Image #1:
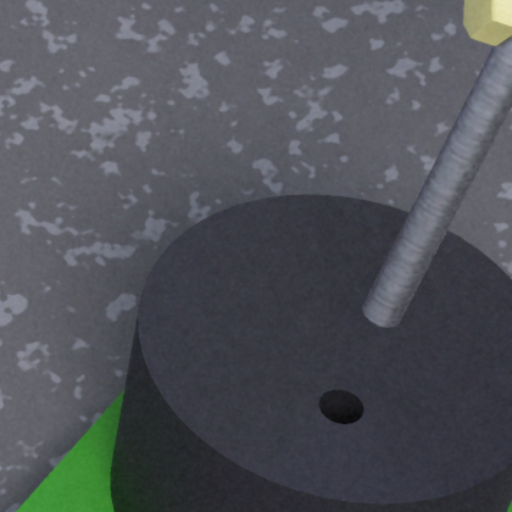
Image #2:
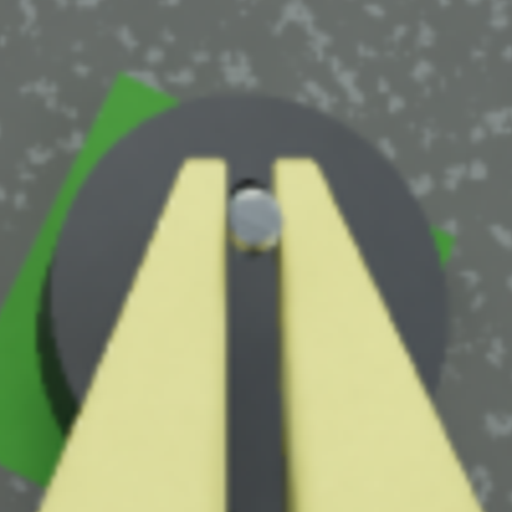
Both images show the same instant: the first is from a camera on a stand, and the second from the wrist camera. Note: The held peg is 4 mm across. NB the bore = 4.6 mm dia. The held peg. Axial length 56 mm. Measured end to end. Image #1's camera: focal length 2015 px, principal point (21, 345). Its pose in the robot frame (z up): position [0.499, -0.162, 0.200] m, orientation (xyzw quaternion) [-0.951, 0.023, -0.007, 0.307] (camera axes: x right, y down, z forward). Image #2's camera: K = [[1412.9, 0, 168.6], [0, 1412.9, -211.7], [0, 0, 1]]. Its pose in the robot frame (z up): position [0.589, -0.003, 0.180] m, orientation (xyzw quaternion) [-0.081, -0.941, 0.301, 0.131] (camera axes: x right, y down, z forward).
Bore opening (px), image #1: (341, 406)
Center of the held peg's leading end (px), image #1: (378, 317)
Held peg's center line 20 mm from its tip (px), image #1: (461, 157)
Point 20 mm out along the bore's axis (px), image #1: (382, 268)
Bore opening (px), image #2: (249, 200)
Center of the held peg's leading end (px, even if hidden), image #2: (246, 240)
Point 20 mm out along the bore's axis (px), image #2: (288, 153)
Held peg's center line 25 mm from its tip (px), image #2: (248, 233)
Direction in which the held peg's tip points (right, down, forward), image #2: [0.04, 0.33, 0.94]
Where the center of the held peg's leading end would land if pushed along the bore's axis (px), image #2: (233, 255)
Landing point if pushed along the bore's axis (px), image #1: (363, 367)
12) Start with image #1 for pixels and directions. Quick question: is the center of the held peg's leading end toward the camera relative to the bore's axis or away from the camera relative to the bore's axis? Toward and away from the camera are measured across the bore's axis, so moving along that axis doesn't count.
Away
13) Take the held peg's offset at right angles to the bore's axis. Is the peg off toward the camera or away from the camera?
away from the camera
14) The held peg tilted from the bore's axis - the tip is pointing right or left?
Left
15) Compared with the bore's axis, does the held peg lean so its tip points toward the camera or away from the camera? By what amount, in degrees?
12° toward
